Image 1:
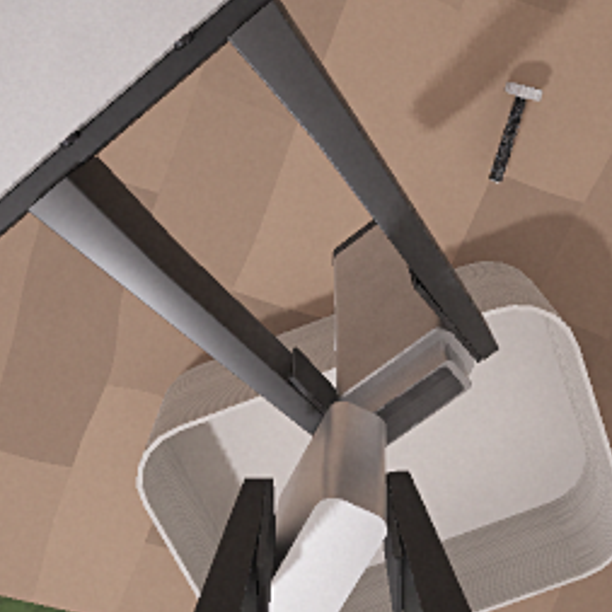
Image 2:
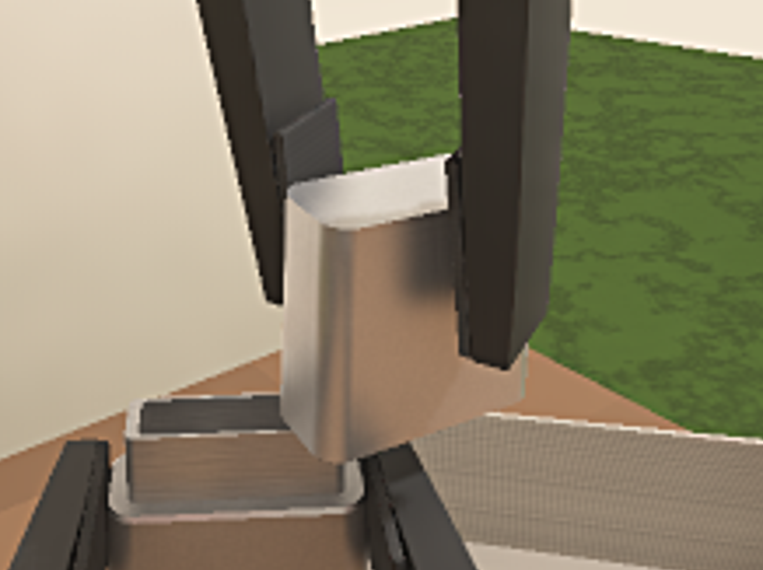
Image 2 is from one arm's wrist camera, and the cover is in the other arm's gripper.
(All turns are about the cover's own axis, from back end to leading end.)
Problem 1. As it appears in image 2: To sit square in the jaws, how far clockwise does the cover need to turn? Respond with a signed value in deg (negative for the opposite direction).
-27
